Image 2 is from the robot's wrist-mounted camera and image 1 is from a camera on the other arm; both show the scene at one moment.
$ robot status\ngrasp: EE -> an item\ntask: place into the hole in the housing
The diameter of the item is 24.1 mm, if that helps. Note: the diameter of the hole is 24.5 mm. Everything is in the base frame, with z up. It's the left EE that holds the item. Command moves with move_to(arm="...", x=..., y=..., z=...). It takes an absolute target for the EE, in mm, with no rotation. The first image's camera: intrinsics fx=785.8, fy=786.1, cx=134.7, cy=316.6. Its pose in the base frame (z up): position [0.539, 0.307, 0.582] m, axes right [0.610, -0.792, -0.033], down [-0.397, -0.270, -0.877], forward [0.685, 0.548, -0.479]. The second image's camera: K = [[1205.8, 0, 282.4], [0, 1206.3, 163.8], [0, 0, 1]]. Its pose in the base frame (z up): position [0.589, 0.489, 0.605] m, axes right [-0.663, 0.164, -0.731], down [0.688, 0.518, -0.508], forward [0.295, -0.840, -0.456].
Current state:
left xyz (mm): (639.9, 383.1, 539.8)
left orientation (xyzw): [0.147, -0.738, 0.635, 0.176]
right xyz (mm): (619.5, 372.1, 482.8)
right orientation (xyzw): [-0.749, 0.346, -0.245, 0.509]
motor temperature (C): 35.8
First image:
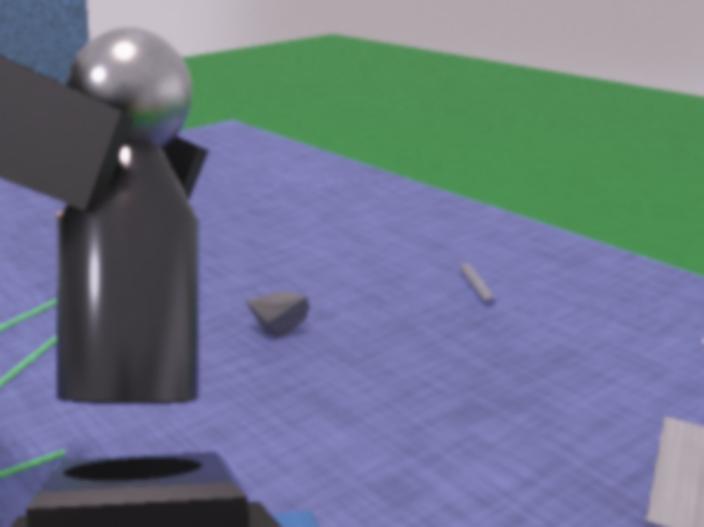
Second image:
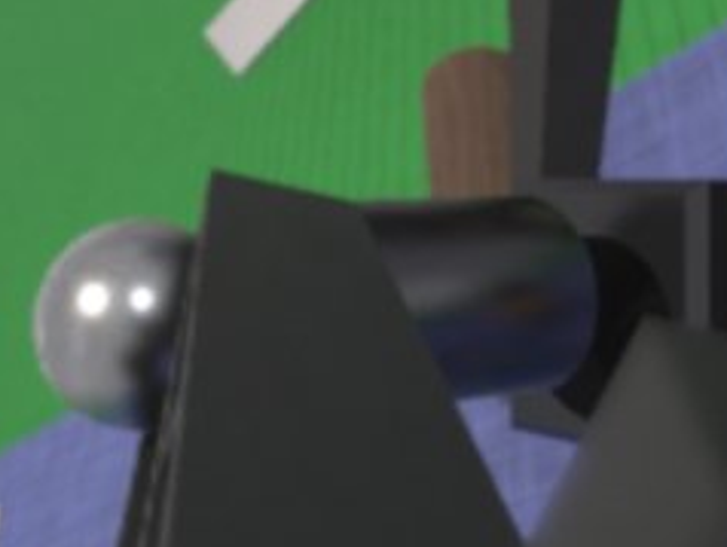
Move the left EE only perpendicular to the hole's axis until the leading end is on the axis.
move_to(arm="left", x=643.7, y=385.9, z=537.1)

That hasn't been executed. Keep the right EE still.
move_to(arm="right", x=619.5, y=372.1, z=482.8)
